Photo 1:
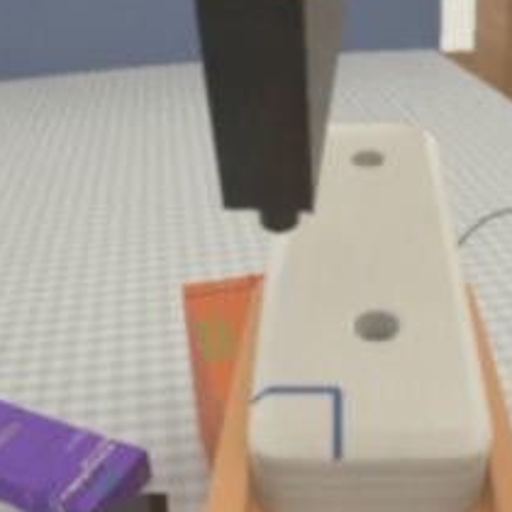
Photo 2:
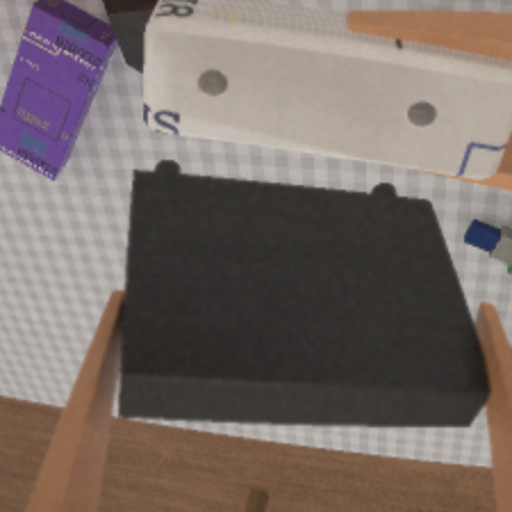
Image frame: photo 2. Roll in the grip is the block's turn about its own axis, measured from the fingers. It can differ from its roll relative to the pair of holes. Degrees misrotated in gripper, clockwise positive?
+10.8°

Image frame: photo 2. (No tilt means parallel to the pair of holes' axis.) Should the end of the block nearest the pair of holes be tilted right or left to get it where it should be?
right

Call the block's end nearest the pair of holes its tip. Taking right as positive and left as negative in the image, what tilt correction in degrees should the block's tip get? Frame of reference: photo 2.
9.4°

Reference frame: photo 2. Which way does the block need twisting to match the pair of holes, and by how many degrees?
Counterclockwise, 4.6°

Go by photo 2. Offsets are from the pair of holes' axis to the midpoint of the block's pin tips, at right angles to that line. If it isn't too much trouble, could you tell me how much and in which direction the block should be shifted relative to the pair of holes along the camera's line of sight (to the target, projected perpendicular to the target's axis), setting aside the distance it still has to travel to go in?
10.3 mm toward the camera

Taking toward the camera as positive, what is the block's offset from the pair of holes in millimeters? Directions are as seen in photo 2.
-10.3 mm

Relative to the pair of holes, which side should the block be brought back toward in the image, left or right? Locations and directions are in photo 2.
Right

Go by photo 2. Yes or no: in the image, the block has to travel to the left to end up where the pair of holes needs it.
No
